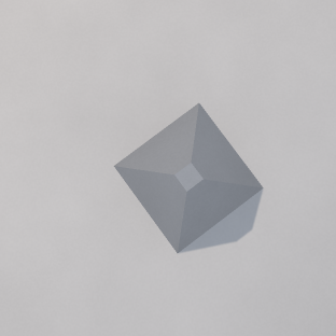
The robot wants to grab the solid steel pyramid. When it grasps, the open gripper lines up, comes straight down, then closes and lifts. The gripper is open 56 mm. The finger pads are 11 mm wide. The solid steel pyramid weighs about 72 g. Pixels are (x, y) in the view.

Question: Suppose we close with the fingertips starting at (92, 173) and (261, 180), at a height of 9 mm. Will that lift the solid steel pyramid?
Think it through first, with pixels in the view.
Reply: Way in: clear.
The fingers overlap it by 7 mm from their tips.
They meet a corner or a slope.
That's too steep for friction to hold.
Answer: No.
